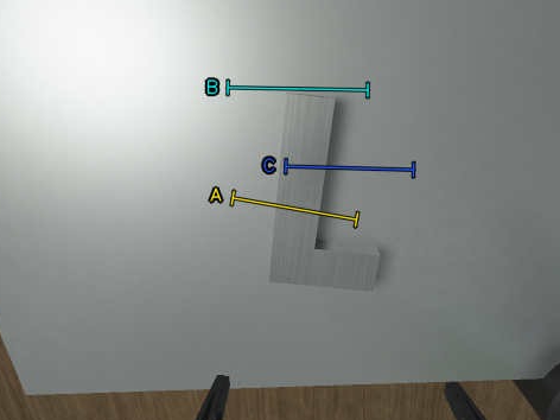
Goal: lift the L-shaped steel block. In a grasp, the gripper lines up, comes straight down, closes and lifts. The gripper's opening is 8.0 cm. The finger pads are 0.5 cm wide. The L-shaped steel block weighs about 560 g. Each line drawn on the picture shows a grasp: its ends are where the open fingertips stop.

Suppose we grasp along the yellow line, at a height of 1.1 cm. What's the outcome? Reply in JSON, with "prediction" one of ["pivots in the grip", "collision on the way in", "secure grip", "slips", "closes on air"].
{"prediction": "secure grip"}
